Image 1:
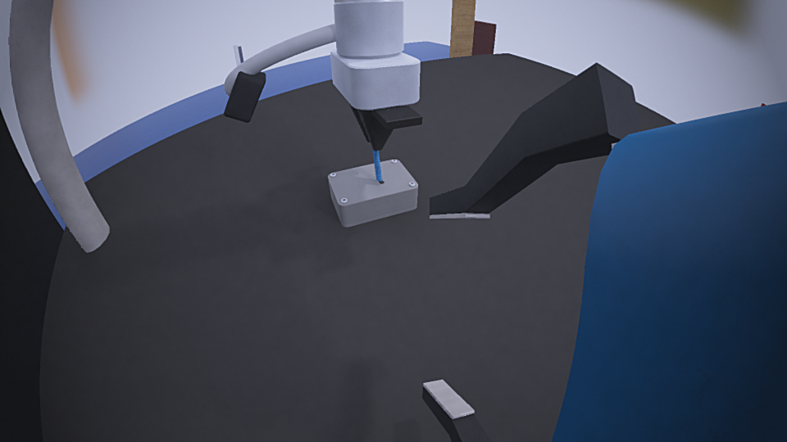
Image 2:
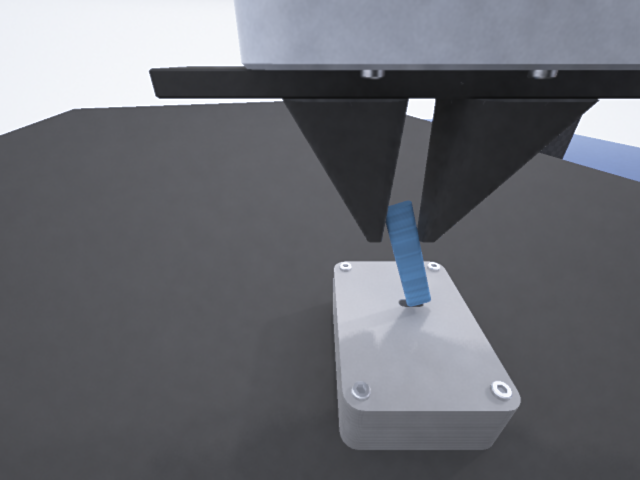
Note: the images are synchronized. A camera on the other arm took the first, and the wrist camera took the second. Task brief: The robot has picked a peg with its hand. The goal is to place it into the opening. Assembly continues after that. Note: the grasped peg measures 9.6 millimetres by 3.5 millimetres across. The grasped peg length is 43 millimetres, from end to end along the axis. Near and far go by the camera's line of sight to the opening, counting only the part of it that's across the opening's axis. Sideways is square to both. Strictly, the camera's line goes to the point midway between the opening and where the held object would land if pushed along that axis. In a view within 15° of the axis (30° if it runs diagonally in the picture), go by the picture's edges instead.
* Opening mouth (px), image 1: (380, 180)
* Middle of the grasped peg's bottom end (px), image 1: (379, 179)
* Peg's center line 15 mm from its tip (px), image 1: (377, 163)
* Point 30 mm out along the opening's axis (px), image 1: (379, 151)
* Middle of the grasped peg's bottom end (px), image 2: (418, 301)
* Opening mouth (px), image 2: (411, 302)
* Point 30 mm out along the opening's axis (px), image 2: (425, 240)
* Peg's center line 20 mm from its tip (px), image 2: (409, 262)
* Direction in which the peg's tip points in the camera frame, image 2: [0.33, 0.80, 0.50]
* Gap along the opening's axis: 2.8 mm
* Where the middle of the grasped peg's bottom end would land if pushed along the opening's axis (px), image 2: (417, 306)
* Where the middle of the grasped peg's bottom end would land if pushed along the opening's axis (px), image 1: (379, 182)
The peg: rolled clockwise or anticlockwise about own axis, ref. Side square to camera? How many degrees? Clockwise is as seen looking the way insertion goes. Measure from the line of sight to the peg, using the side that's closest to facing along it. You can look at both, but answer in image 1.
Can't tell exactly from this view: probably between 12° clockwise and 27° anticlockwise. A closer look or another angle would help.
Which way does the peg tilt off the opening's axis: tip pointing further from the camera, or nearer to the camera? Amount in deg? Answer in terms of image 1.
19° nearer
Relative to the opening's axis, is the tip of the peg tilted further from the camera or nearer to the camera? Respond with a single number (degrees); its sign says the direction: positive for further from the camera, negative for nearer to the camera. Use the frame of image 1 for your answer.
-19
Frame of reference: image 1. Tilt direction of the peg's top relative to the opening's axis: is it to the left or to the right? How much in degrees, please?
5° left
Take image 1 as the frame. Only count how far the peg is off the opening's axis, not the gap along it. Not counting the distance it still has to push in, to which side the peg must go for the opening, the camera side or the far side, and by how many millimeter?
To the far side, 2.6 mm.
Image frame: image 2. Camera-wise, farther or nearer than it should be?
Nearer
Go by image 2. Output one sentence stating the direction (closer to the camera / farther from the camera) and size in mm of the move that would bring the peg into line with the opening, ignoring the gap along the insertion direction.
Move it 1.0 mm farther from the camera.
